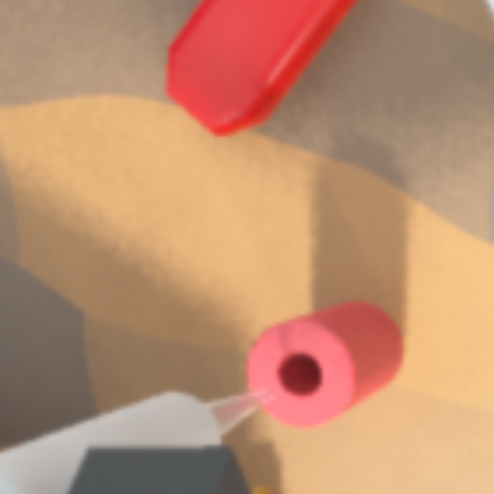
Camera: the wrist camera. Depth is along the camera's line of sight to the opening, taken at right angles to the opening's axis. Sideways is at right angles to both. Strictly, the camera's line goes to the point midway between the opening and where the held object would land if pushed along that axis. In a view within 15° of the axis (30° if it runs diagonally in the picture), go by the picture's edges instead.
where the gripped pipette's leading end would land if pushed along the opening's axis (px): [284, 386]
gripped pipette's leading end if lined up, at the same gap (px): [285, 381]
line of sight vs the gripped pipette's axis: 22.0°
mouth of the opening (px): [300, 374]

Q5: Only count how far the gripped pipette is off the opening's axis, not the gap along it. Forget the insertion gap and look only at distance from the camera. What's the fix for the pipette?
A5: Move it toward the camera.

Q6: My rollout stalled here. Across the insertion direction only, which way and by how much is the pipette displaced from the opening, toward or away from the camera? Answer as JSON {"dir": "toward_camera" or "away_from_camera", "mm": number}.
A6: {"dir": "away_from_camera", "mm": 3}
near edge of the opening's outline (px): [320, 365]
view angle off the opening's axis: 19.5°
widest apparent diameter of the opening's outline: 48 px
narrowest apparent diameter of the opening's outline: 44 px
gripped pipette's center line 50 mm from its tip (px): [101, 469]
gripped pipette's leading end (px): [269, 393]
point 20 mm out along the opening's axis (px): [253, 395]
